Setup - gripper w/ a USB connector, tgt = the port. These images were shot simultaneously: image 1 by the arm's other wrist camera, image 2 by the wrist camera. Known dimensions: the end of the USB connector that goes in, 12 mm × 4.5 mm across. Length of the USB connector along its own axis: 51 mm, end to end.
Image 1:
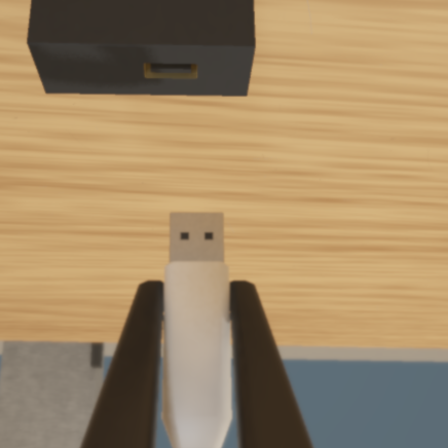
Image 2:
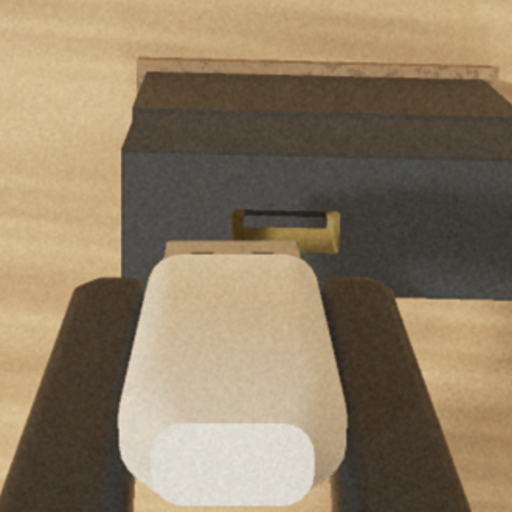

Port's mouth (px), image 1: (170, 71)
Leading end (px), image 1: (196, 215)
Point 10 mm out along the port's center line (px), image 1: (170, 107)
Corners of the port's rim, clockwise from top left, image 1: (143, 63), (197, 64), (197, 78), (144, 77)
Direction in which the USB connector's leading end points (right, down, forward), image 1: [0.00, -0.97, 0.25]
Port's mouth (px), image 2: (285, 231)
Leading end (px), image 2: (232, 264)
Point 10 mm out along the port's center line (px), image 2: (288, 253)
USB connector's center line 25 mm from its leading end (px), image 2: (232, 341)
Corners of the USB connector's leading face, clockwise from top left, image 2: (166, 240), (298, 240), (298, 288), (167, 288)
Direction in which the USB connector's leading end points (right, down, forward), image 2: [0.00, -0.28, 0.96]
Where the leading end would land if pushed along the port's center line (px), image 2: (233, 184)
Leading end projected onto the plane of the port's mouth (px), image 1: (196, 86)

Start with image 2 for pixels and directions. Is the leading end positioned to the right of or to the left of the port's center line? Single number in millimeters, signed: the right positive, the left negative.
-6.0

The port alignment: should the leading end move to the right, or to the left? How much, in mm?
6.0 mm right

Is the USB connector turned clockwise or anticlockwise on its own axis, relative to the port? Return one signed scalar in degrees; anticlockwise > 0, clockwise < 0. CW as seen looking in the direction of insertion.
1.4

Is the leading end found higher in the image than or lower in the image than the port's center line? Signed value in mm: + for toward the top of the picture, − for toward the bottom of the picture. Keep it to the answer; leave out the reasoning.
5.5

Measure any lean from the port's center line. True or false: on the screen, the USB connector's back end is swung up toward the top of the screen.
True
